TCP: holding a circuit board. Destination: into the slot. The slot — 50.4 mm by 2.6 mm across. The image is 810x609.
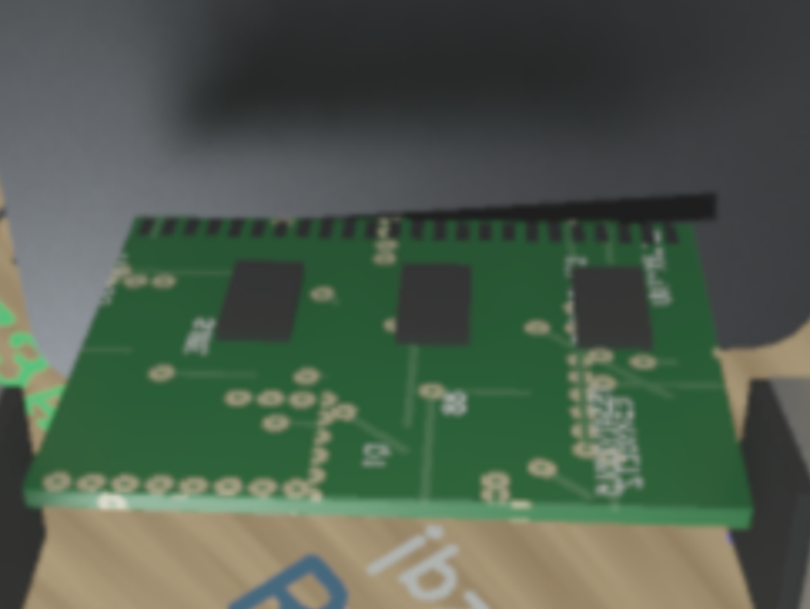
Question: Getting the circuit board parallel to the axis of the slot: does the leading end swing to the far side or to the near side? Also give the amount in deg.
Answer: 3.2° to the far side
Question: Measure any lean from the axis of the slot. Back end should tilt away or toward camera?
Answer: toward
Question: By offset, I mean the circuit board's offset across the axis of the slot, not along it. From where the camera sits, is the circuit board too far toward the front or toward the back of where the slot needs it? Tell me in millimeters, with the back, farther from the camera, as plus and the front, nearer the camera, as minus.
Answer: -3.9 mm
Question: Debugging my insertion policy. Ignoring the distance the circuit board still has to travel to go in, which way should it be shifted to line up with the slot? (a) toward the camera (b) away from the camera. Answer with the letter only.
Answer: b
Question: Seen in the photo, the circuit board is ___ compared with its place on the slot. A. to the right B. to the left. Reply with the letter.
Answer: B
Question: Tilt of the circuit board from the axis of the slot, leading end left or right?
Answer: Right
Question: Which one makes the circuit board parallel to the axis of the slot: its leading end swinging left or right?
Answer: Left
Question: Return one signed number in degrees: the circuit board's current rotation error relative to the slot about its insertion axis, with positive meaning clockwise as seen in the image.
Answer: 3.1
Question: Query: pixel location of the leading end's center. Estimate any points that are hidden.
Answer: [410, 227]
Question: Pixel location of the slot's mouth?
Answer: [449, 223]
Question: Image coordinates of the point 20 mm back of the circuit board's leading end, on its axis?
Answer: [398, 343]
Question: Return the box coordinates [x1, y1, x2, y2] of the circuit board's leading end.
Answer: [141, 214, 685, 239]
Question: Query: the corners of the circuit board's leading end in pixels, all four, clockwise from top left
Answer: [141, 214], [685, 223], [683, 239], [143, 230]
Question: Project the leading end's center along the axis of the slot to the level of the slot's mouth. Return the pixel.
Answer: [408, 188]
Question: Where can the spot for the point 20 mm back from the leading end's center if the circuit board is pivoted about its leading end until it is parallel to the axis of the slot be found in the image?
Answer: [414, 329]
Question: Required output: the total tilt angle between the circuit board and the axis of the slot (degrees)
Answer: 5.1
